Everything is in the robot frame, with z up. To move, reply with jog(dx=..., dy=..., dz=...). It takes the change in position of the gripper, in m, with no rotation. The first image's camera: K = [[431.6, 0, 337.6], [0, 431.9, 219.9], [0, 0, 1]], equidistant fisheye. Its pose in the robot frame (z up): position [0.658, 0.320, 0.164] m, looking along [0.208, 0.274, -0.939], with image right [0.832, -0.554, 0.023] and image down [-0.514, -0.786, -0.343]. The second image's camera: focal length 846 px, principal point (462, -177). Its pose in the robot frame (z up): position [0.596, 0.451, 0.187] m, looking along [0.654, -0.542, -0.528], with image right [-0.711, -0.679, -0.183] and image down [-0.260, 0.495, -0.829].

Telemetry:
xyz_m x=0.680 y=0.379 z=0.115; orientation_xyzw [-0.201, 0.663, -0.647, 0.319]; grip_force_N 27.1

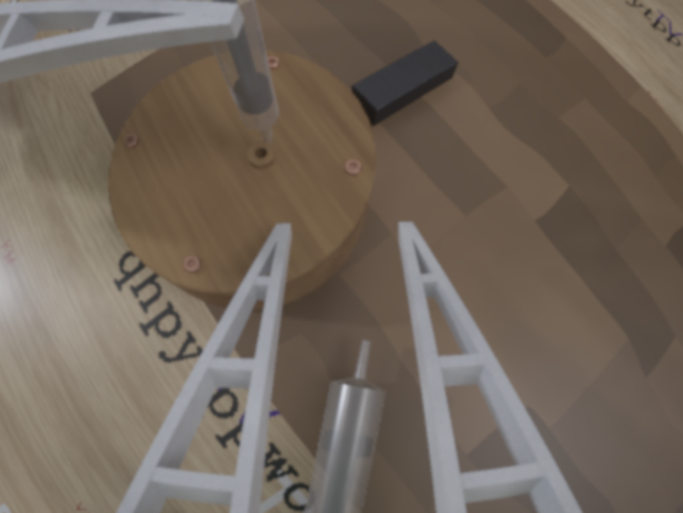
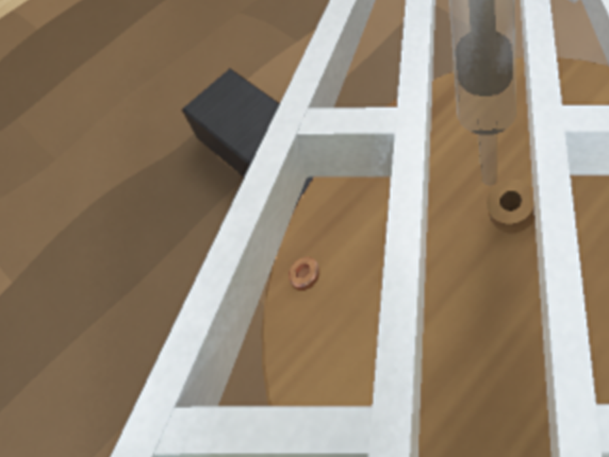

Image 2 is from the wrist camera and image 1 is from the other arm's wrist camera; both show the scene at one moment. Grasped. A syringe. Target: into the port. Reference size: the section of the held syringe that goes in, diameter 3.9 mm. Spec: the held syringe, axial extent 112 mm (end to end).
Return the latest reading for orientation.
[-0.201, 0.663, -0.647, 0.319]
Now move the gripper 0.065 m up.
jog(dx=0.000, dy=0.000, dz=0.065)
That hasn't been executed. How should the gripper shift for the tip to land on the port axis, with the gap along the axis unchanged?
jog(dx=-0.004, dy=-0.001, dz=0.000)
